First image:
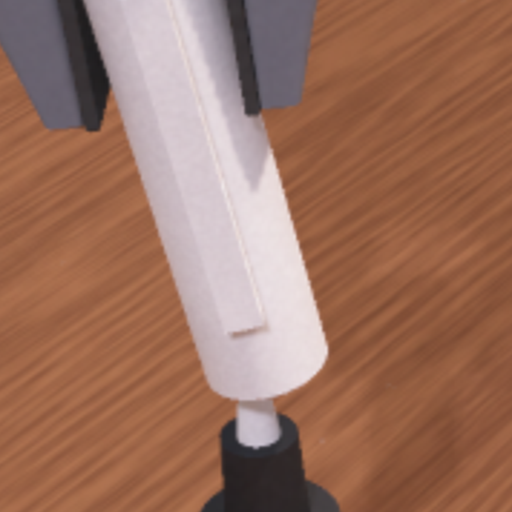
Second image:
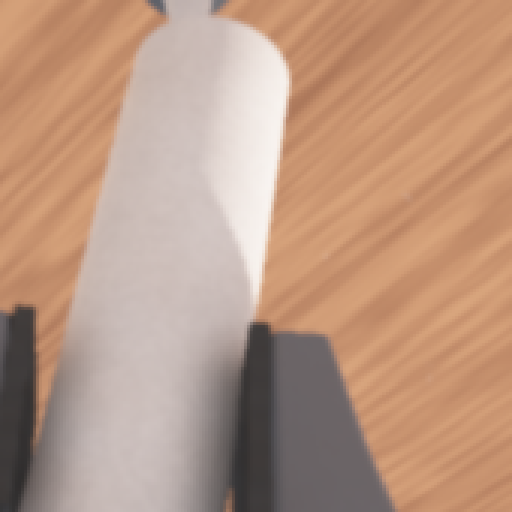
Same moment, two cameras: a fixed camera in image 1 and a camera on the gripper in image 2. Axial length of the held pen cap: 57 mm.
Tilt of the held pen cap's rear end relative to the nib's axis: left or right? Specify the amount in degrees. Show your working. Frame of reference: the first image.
Leading end at (267, 363)
30 mm back along its center line: (204, 156)
If it were straight, that would be at (243, 147)
The difference has a component of 40.5 px left
At about 8.73 px/mm, that's 40.5 / 8.73 = 4.6 mm
Its rear end leans asin(4.6 / 30) = 9° that way, so its leading end points right
Answer: left, 9°
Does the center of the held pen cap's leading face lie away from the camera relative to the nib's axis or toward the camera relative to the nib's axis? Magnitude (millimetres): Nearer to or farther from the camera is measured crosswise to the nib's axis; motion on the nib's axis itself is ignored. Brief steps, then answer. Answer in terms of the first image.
The first image: leading end at (267, 363), nib at (252, 377)
The second image: leading end at (211, 76), nib at (188, 33)
Let g be the gap along the axis, d the offset away from the first image's camera, and s the offset to the right in the first image
s ≈ 2.0 mm
In the first image it looks 1.5 mm out along the axis: 0.83 g + 0.56 d = 1.5
In the second image it looks 4.2 mm out along the axis: 0.61 g - 0.79 d - 0.03 s = 4.2
Solving: g = 3.6 mm, d = -2.6 mm
Answer: toward, 2.6 mm
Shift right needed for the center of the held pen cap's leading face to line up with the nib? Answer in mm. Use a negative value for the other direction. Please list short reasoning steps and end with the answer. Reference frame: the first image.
Leading end at (267, 363), nib at (252, 377)
Gap along the axis ≈ 3.6 mm
Pushed straight on, it lands at (269, 387)
Its miss has a component of 16.1 px right
Scale that way ≈ 8.1 px/mm
Offset = 16.1 / 8.1 = 2.0 mm
Answer: -2.0
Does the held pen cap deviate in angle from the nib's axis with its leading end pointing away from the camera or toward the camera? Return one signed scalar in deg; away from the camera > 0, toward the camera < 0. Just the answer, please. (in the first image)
1
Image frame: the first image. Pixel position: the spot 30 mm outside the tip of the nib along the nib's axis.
(228, 165)
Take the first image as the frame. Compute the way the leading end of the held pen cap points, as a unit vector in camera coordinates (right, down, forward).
[0.26, 0.82, 0.51]
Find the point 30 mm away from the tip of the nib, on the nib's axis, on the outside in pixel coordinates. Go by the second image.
(193, 253)
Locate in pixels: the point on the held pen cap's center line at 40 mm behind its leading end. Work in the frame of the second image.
(145, 402)
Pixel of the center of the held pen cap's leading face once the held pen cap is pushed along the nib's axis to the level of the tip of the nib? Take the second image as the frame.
(210, 53)
